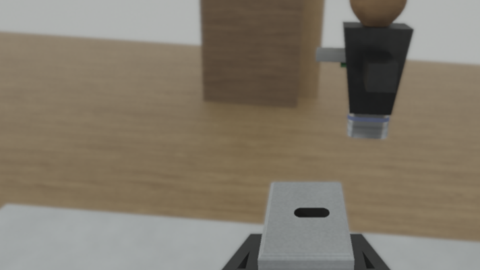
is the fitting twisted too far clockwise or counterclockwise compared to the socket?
clockwise
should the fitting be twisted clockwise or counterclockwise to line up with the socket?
counterclockwise
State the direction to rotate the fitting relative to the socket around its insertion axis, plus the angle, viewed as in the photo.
counterclockwise, 5°
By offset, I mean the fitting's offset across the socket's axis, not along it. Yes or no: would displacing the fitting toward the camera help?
No
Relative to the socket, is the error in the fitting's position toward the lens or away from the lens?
Toward the lens
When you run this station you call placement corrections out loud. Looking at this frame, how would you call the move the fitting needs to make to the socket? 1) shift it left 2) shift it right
1
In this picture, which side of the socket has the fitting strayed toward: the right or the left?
It has strayed toward the right.
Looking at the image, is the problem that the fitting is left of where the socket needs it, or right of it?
It's right of it.
